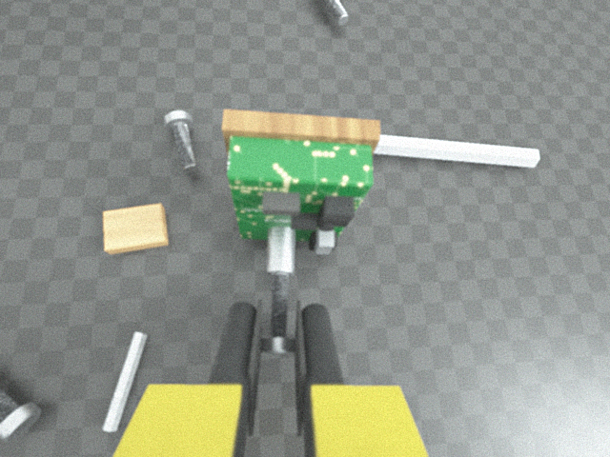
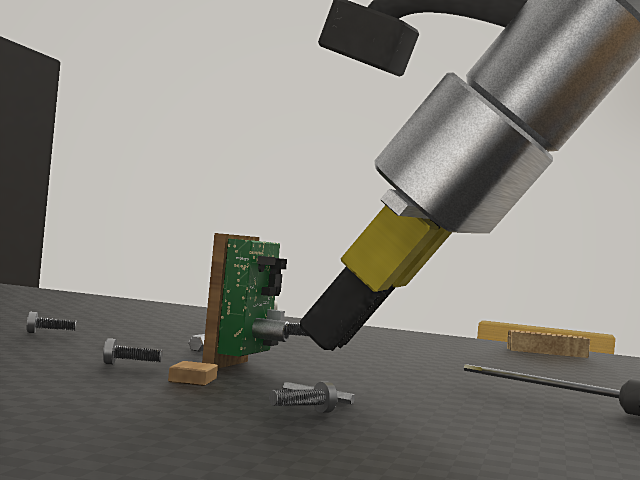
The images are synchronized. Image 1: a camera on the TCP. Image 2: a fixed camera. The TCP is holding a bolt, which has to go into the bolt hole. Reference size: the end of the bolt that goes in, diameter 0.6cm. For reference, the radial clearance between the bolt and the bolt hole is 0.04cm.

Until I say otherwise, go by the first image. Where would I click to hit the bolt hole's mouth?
(280,274)

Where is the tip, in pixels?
(280,274)

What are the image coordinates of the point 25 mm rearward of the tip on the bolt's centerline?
(277,352)

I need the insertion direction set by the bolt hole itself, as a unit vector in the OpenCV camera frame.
[0.01, -0.95, 0.31]

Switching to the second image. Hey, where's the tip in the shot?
(287,328)

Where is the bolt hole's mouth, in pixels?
(286,331)

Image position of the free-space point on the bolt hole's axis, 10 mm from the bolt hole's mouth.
(306,334)

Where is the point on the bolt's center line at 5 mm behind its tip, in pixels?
(297,329)

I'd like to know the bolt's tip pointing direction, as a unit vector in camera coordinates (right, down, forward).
[-0.95, -0.04, 0.32]

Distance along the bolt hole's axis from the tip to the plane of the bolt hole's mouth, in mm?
0.3 mm

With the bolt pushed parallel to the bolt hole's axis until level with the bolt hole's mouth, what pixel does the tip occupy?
(287,328)

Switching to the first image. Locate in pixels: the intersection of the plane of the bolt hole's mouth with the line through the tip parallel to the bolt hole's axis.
(280,273)

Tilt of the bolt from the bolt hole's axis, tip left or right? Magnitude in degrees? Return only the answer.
0°

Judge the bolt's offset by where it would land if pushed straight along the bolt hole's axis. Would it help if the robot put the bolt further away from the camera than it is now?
Yes

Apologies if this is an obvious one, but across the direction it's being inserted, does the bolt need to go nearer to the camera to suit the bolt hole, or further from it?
further

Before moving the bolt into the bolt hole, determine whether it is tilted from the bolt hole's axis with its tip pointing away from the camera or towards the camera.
Away

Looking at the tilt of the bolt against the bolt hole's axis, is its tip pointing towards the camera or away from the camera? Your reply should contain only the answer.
Away
